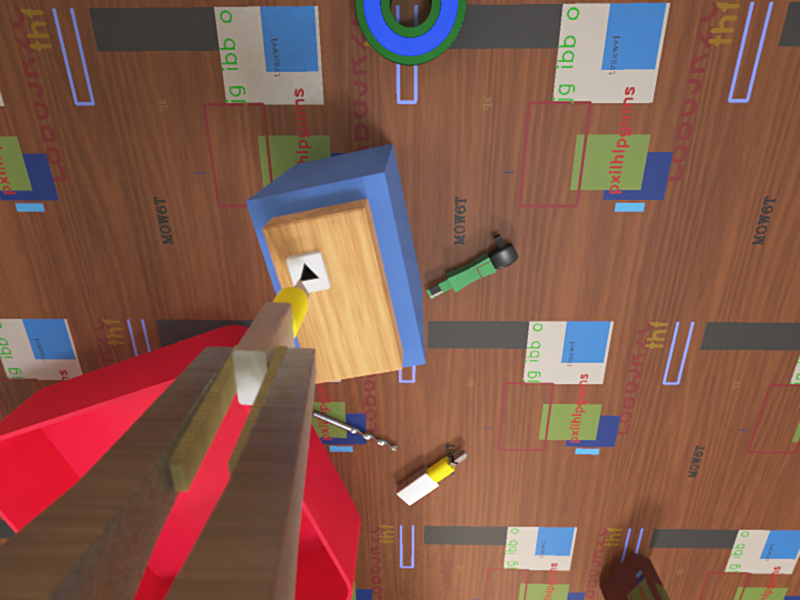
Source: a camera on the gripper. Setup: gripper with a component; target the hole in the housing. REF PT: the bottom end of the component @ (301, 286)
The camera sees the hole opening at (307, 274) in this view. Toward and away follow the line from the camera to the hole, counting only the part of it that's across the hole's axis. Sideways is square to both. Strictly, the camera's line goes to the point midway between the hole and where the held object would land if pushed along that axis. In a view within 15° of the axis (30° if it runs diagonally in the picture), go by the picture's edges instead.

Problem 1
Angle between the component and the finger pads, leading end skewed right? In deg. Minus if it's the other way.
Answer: 1

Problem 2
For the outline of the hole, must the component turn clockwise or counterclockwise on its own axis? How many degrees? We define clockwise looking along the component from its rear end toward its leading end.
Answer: 13 degrees counterclockwise

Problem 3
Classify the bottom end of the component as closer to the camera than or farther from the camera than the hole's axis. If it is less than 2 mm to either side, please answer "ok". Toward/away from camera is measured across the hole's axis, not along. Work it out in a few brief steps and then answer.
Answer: Leading end at (301, 286), hole at (307, 274)
Gap along the axis ≈ 13.5 mm
Pushed straight in, it lands at (309, 270)
Its miss has a component of 4.0 px closer to the camera
Scale that way ≈ 2.82 px/mm
Offset = 4.0 / 2.82 = 1.4 mm
=> ok

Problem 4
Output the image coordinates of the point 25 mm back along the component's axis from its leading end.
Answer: (281, 322)

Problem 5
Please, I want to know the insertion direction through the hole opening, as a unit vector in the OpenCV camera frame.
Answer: [0.02, -0.40, 0.92]

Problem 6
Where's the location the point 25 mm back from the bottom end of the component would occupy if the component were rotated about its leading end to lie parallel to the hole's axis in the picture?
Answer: (281, 322)
